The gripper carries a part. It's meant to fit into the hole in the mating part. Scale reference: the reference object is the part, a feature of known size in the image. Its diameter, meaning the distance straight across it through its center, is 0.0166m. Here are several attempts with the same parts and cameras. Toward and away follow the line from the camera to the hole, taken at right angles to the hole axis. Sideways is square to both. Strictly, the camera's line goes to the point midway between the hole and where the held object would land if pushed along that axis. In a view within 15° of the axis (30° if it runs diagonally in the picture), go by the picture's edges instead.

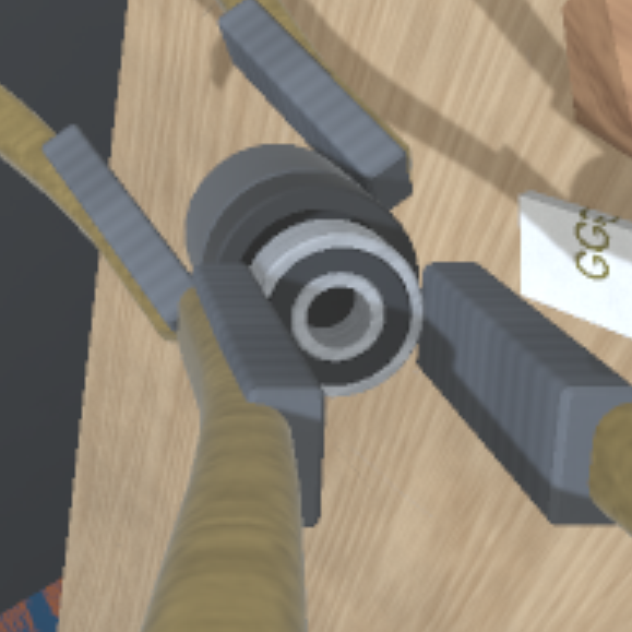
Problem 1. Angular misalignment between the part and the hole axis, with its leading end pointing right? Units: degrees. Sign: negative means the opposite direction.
0.0
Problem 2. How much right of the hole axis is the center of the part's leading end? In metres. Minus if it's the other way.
0.0000
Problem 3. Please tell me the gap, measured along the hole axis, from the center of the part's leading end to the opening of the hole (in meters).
0.0035

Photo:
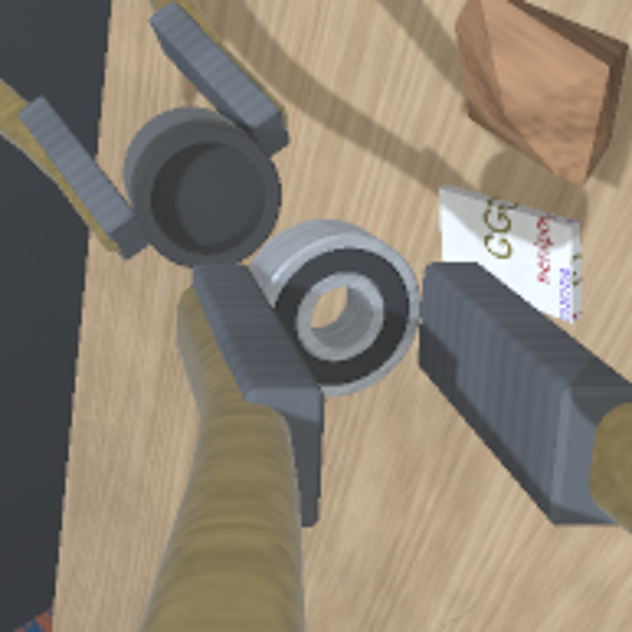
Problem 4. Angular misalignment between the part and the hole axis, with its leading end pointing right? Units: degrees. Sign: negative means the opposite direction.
-9.6
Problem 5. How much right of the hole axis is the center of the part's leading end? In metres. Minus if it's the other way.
+0.0033
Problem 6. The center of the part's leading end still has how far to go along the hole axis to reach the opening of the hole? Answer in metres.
Unclear when looking along the axis: about 0.0490 to 0.0670 m. A look from the side would settle it.

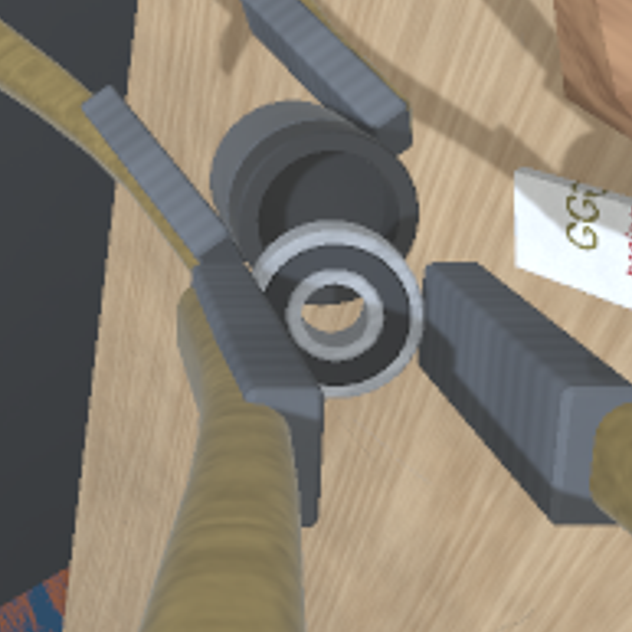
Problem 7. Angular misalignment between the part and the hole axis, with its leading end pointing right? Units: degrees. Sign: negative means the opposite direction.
+9.8
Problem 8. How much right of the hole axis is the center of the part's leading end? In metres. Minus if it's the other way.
-0.0050
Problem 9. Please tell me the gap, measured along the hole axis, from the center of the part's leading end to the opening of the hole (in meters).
0.0219

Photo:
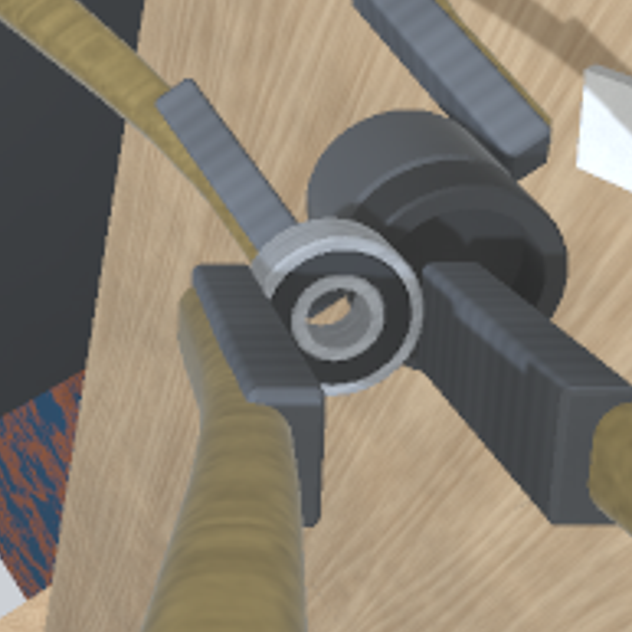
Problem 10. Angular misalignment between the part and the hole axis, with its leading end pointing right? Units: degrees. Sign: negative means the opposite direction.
-4.2
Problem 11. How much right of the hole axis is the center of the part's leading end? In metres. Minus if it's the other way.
-0.0122
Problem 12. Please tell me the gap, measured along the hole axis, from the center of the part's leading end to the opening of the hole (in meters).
0.0010

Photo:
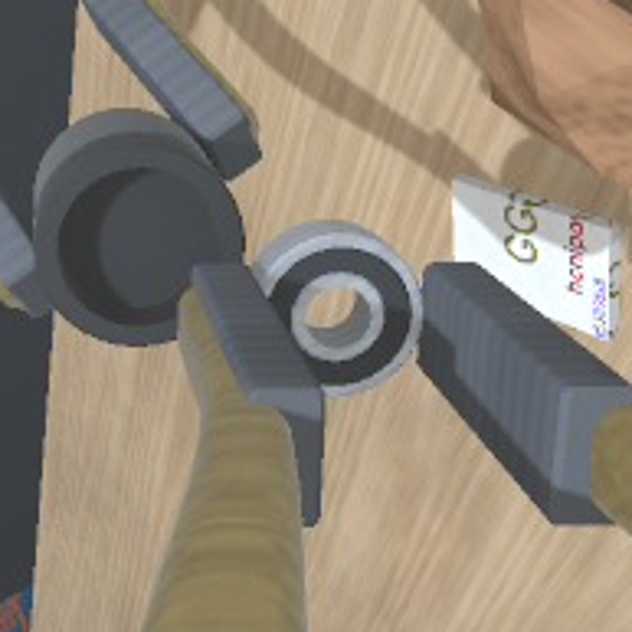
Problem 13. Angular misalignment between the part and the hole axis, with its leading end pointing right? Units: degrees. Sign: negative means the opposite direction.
0.0
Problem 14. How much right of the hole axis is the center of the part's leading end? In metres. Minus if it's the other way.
+0.0139
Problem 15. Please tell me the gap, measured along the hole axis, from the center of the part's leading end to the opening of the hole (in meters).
0.0025

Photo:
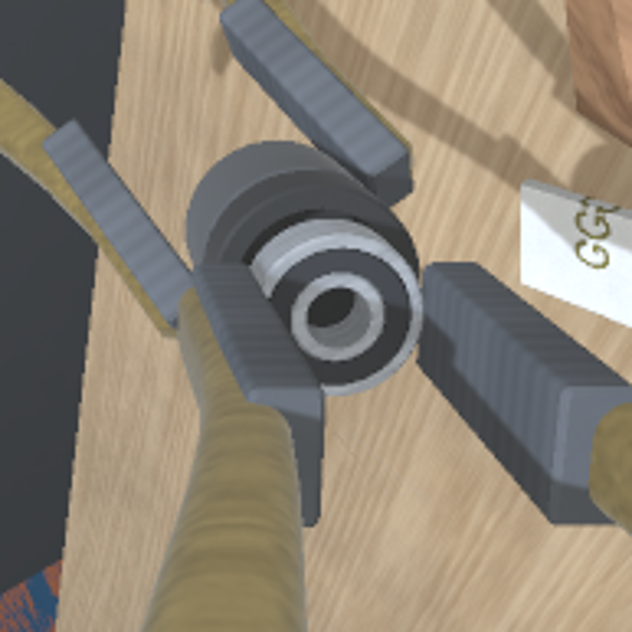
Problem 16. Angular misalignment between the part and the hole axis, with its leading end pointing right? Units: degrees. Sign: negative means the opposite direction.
0.0
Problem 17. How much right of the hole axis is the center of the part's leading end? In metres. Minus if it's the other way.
0.0000
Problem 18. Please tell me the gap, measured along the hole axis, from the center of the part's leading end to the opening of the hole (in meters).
0.0032

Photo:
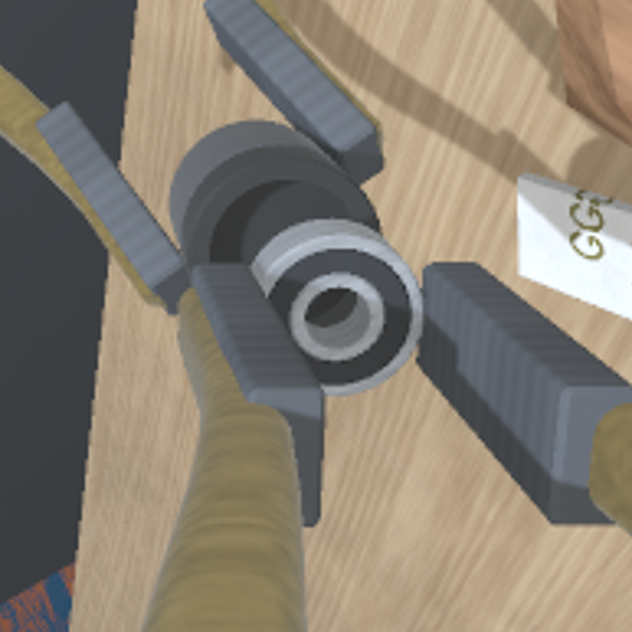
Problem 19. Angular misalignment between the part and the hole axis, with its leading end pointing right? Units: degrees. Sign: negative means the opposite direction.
+1.1
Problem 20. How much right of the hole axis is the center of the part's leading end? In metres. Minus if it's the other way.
+0.0018
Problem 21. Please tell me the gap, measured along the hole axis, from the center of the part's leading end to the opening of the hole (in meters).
0.0121
